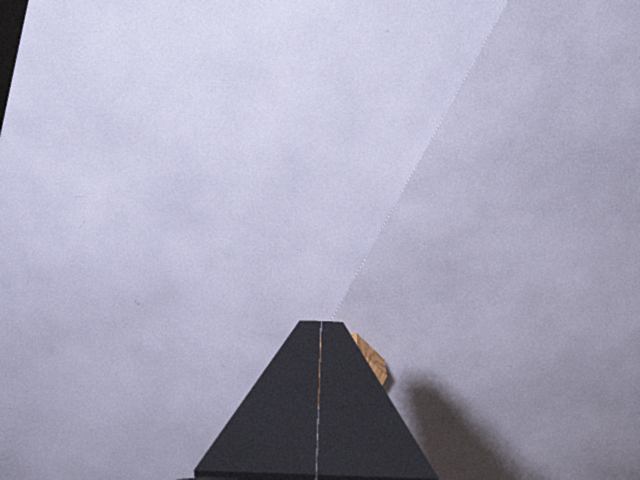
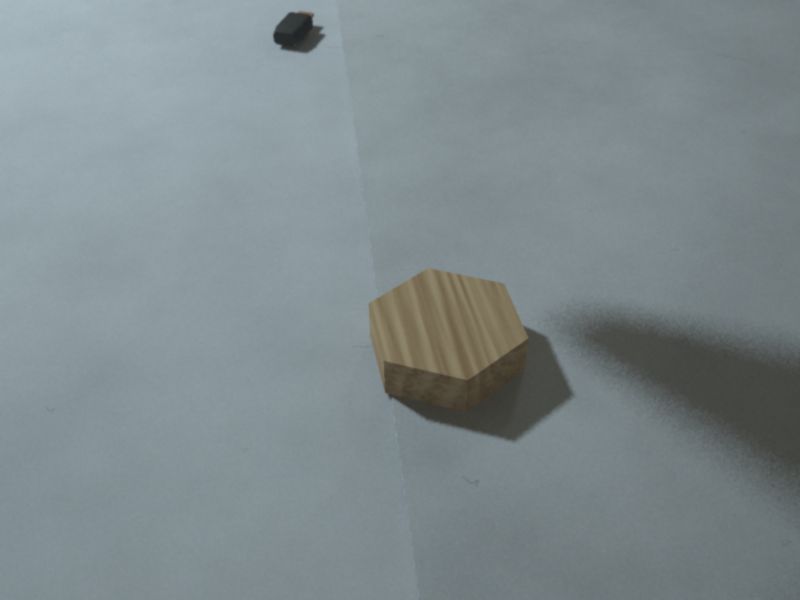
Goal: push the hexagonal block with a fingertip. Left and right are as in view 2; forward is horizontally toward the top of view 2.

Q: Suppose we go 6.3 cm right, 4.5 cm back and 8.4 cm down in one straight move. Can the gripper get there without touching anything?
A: Yes.
